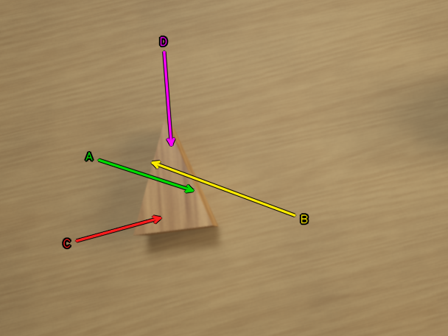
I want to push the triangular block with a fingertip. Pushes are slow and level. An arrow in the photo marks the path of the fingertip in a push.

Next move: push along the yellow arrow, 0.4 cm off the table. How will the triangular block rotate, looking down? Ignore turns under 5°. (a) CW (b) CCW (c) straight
b
